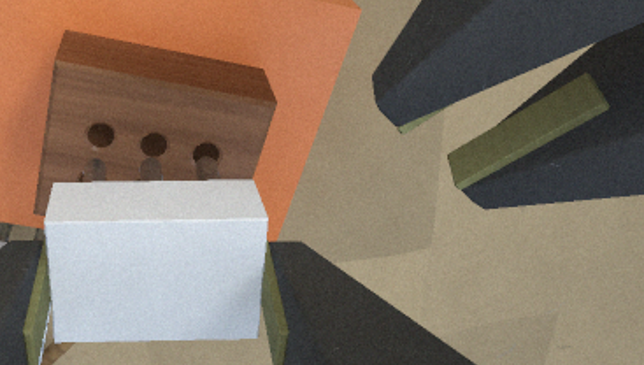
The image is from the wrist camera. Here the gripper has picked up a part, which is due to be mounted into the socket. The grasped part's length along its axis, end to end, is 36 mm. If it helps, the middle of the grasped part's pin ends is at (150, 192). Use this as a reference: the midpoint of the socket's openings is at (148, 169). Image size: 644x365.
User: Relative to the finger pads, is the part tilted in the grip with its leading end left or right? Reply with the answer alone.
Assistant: Left
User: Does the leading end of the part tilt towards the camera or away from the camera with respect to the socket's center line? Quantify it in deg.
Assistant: Away, 5°
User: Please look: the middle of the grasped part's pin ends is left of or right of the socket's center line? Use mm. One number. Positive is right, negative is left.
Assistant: 0.6
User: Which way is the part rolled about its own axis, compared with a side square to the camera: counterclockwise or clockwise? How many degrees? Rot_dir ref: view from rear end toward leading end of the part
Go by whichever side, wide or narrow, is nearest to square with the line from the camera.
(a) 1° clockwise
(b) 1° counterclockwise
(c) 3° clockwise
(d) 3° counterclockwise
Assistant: c
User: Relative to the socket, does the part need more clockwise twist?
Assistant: Yes.
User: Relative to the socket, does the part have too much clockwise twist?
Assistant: No.
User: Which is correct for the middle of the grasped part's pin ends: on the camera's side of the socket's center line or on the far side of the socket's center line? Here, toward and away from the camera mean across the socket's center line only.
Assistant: Far side
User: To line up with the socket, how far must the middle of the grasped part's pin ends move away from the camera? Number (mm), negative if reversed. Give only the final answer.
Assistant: -2.0
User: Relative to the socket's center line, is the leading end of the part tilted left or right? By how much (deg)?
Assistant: Left, 1°
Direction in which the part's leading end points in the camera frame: [-0.02, -0.44, 0.90]
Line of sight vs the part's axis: 27°
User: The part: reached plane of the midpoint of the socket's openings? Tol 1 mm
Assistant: No
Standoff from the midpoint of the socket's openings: 6.6 mm
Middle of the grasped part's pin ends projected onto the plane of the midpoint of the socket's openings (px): (150, 177)
